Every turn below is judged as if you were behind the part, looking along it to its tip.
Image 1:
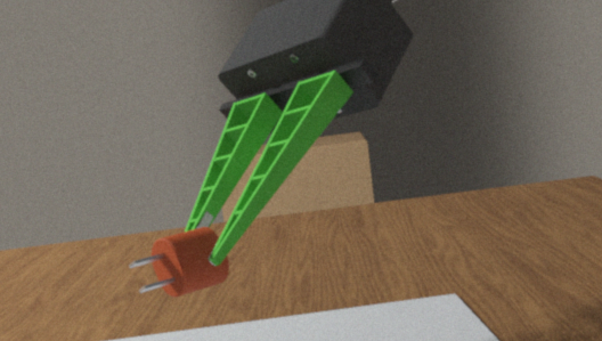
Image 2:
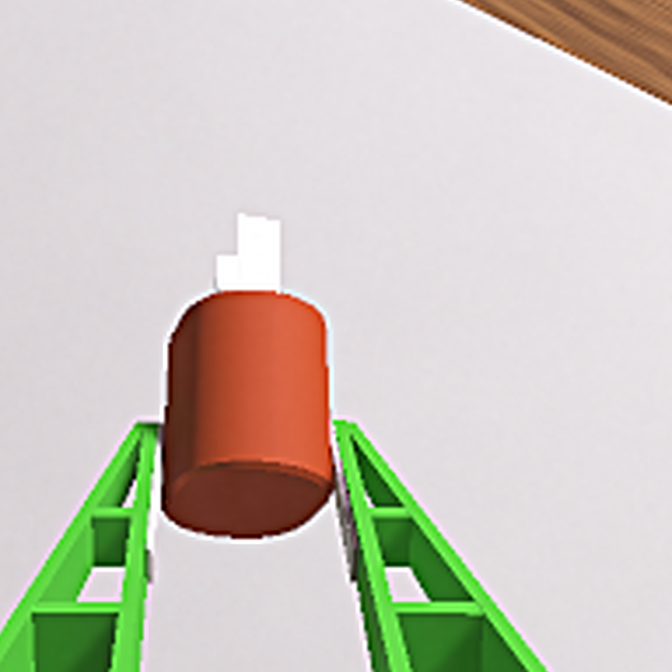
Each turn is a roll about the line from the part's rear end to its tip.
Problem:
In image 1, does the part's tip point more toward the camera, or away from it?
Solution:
toward
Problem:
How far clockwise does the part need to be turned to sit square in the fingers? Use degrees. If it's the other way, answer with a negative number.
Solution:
-16
